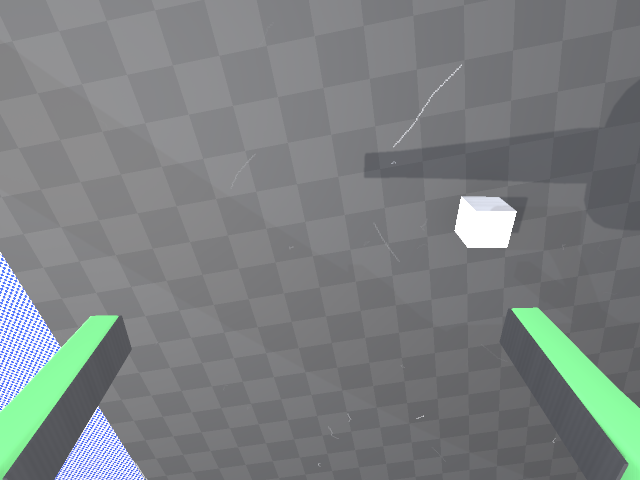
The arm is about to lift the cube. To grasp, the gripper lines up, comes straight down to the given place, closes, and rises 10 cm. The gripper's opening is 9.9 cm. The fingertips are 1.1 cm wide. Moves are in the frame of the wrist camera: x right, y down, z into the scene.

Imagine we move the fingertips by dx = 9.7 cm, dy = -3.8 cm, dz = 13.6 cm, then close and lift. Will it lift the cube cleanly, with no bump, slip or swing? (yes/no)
yes

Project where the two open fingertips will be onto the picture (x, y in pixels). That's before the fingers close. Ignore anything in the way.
(396, 217) and (555, 215)

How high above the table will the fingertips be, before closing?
0.9 cm
